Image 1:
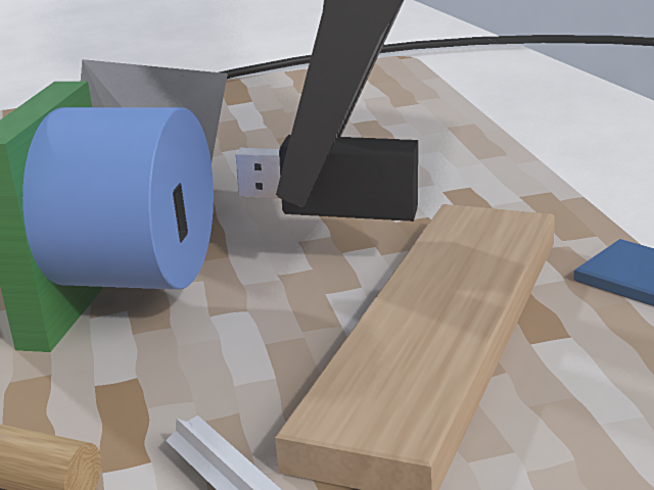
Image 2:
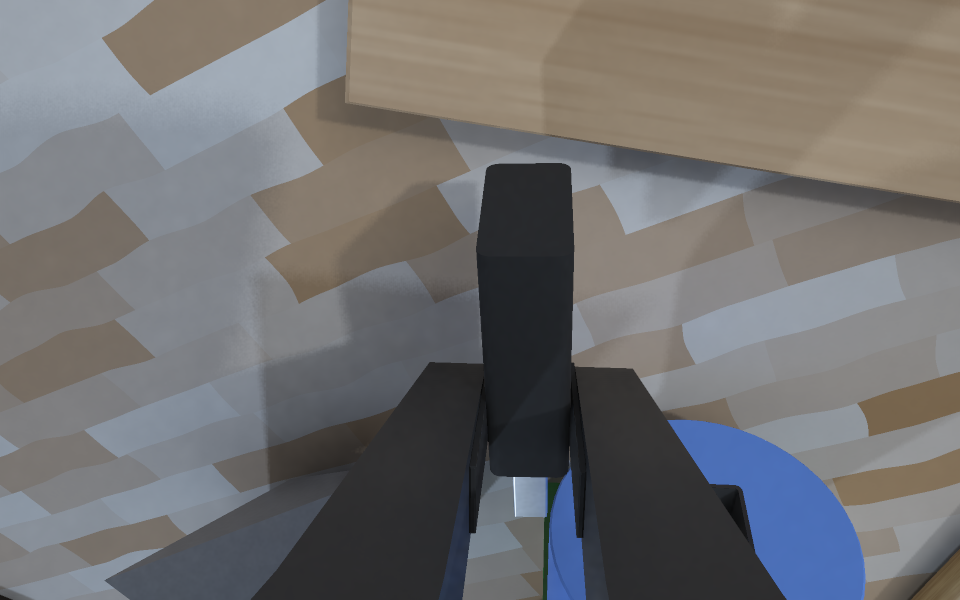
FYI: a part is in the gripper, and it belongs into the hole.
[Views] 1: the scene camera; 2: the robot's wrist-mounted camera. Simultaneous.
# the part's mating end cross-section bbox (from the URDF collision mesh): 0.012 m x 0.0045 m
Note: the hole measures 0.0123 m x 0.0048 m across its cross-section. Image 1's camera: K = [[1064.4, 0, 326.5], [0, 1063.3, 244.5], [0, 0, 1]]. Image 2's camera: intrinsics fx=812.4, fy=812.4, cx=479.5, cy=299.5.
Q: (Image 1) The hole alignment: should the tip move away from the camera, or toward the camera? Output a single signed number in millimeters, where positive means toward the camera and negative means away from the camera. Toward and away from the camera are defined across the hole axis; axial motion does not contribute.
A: 26

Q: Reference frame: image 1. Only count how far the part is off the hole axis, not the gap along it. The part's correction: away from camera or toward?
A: Toward the camera.

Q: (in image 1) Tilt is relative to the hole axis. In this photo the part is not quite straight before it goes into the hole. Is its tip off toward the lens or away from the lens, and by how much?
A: Toward the lens, 2°

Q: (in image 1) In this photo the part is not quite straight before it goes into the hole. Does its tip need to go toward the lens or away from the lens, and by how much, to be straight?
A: Away from the lens, 2°

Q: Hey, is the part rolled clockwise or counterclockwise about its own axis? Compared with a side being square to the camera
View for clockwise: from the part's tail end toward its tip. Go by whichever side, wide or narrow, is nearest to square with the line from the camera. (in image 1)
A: Counterclockwise

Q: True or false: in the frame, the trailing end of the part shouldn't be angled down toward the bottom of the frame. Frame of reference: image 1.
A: True

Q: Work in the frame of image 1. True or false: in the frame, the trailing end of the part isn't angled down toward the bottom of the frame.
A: False

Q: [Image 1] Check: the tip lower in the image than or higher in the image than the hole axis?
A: Higher

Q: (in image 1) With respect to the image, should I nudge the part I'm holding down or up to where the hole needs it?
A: down
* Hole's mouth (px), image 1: (180, 212)
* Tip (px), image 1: (239, 172)
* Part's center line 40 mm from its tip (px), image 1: (393, 179)
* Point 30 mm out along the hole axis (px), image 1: (304, 215)
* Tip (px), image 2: (531, 483)
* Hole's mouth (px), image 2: (727, 523)
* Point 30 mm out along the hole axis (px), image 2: (768, 376)
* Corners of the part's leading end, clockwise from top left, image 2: (516, 450), (547, 451), (547, 518), (513, 517)
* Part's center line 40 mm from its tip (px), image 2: (527, 248)
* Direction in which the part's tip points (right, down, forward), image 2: [0.05, 0.79, 0.61]
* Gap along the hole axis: 6 mm
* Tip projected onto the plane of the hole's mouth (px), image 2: (531, 508)
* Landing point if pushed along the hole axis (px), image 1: (216, 171)
